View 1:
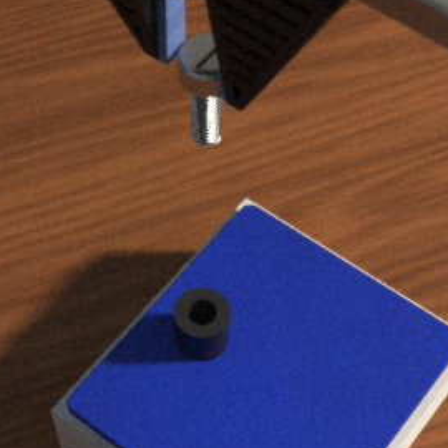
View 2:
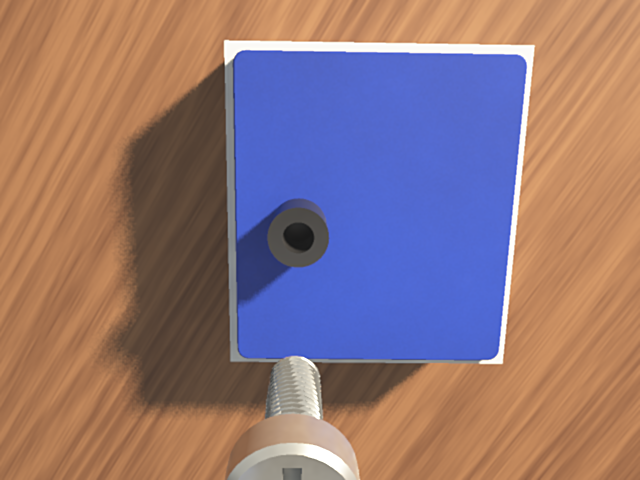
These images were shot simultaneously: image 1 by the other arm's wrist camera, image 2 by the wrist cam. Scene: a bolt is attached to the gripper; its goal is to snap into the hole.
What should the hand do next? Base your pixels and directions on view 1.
It's lined up and straight, so guide it straight in.
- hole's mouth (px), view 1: (202, 312)
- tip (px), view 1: (206, 135)
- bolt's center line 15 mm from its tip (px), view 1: (208, 82)
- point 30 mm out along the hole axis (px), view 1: (204, 247)
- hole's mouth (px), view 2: (298, 237)
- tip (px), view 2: (294, 378)
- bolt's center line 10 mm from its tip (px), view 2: (293, 424)
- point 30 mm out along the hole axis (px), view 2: (297, 275)
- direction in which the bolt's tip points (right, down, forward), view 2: [-0.01, -0.23, 0.97]
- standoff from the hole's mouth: 70.3 mm
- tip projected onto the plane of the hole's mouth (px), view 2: (298, 238)
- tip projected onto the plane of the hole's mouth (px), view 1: (201, 312)
